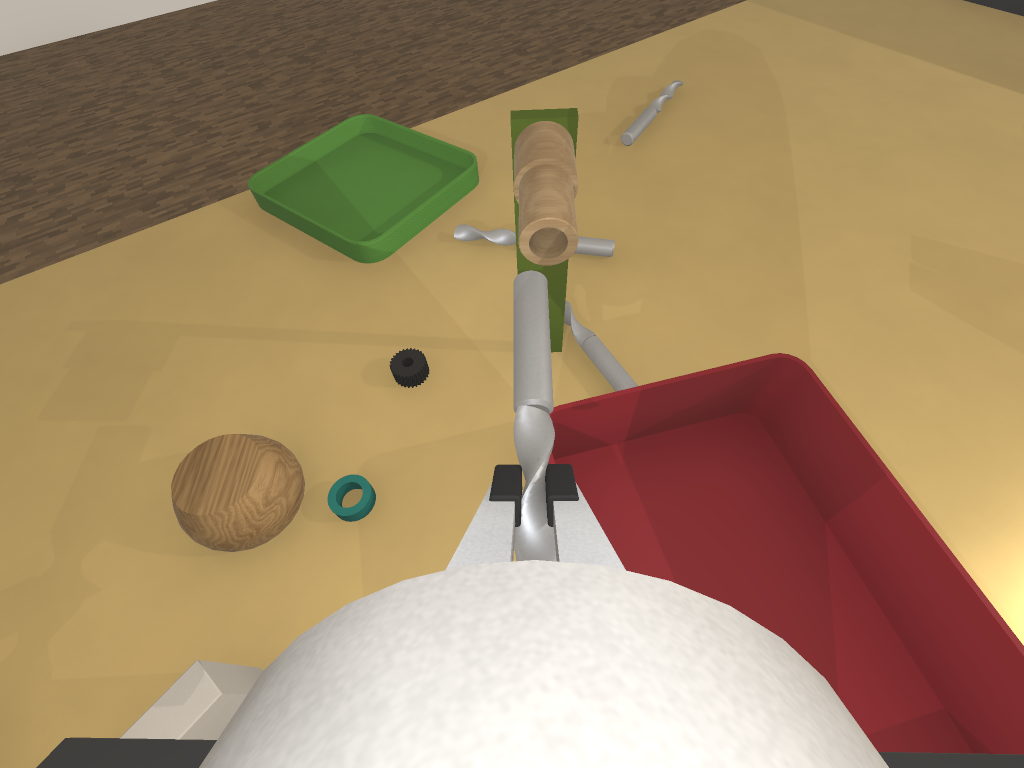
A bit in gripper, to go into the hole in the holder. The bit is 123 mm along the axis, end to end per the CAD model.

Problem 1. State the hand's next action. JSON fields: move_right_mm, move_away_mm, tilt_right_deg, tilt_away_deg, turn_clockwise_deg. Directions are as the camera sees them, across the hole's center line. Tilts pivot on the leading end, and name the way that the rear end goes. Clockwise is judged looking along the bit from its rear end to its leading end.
{"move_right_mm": 6.8, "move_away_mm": -15.0, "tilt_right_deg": 0, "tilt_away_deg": -2, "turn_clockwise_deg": 0}

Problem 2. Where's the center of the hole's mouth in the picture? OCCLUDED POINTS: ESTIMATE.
(548, 243)

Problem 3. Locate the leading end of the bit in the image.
(530, 280)

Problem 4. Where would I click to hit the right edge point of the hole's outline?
(567, 242)

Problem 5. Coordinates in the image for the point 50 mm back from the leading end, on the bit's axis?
(533, 397)

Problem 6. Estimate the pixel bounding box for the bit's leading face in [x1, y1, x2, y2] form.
[517, 270, 543, 289]

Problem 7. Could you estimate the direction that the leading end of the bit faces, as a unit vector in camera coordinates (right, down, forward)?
[0.00, -0.85, 0.53]

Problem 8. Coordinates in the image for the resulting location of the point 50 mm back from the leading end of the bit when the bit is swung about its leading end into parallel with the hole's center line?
(532, 394)

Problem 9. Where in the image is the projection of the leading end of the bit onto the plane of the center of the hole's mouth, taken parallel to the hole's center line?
(530, 276)
